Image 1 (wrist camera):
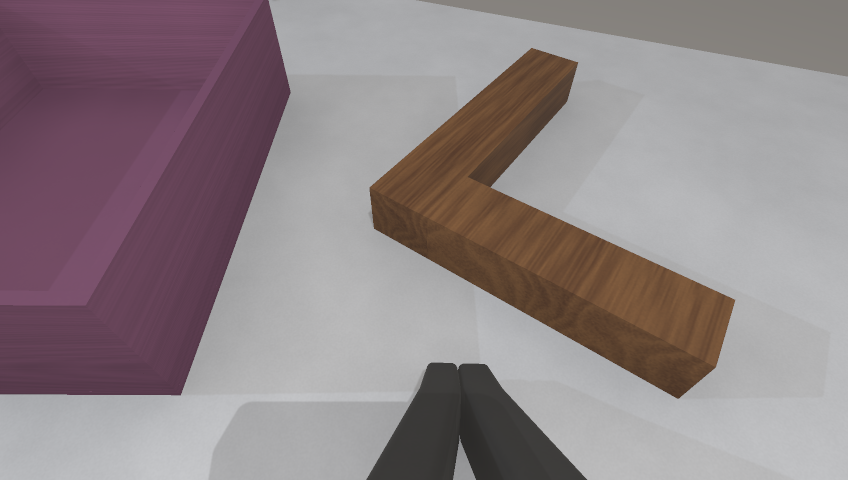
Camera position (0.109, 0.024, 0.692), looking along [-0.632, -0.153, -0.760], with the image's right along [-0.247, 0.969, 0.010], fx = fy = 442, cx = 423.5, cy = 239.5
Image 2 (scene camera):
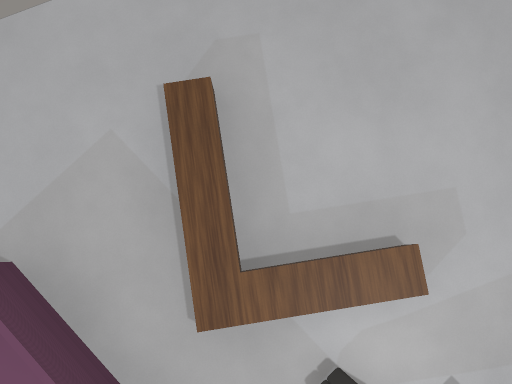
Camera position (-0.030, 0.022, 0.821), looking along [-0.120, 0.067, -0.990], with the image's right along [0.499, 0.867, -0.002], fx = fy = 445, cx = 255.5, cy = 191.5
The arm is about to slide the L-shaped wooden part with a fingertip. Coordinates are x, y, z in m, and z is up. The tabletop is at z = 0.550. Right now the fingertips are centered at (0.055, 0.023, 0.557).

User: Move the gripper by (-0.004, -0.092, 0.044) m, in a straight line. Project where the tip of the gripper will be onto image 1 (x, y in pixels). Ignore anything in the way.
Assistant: (140, 230)

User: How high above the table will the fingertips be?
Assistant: 0.051 m

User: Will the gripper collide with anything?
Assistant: Yes

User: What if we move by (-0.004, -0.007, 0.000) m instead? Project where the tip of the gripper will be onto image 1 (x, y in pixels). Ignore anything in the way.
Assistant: (439, 374)

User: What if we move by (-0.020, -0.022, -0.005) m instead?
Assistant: (405, 328)

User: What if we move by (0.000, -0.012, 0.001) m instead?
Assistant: (420, 380)
